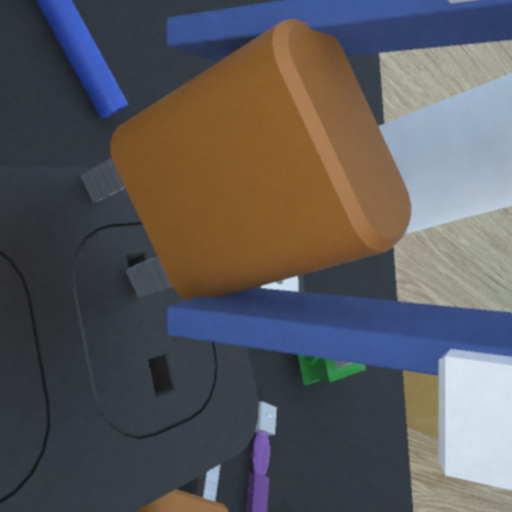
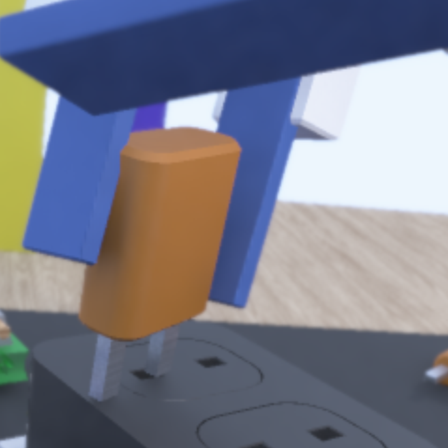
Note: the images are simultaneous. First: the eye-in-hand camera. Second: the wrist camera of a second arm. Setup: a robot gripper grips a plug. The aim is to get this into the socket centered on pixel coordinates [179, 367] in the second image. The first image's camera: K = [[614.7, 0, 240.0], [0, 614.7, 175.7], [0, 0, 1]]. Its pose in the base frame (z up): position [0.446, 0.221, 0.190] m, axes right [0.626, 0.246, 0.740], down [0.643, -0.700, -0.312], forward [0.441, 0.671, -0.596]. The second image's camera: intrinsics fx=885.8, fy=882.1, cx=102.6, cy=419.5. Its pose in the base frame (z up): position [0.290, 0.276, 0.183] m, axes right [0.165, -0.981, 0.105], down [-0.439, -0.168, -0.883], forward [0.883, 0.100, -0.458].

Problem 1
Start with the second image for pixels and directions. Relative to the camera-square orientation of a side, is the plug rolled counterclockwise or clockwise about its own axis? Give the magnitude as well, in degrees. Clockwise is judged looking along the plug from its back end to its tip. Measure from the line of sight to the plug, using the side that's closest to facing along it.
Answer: 35° clockwise
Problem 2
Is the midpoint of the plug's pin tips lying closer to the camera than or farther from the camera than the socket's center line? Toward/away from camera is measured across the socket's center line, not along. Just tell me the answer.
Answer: Closer
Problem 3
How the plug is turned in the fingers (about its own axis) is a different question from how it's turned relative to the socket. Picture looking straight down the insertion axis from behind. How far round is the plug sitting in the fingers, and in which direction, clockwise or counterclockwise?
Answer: 18° counterclockwise
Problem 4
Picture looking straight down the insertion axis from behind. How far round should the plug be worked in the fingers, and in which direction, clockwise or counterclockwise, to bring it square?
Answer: 18° clockwise
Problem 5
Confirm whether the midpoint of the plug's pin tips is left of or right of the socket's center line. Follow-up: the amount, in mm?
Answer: 12 mm left
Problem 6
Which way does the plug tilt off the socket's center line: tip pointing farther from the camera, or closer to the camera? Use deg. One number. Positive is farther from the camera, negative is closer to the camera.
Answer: 3
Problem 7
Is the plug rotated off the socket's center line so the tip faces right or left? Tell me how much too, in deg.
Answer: 2° left
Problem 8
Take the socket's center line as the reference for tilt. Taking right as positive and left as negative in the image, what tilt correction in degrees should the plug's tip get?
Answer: 2°
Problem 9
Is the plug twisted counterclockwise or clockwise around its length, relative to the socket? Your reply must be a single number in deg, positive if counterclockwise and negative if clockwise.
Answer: 16
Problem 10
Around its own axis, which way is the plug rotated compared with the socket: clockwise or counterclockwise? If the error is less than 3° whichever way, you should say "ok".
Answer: Counterclockwise
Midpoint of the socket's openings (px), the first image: (150, 321)
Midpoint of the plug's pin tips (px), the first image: (115, 234)
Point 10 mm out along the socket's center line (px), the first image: (182, 313)
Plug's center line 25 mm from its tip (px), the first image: (190, 200)
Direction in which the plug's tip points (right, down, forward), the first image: [-0.70, 0.31, 0.65]
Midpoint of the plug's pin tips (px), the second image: (131, 384)
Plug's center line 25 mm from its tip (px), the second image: (147, 294)
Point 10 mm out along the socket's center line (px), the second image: (184, 333)
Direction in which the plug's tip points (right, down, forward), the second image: [-0.14, 0.85, 0.51]
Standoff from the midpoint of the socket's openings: 1 mm
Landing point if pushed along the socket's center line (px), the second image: (130, 385)
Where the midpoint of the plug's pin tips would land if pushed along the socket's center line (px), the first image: (113, 234)
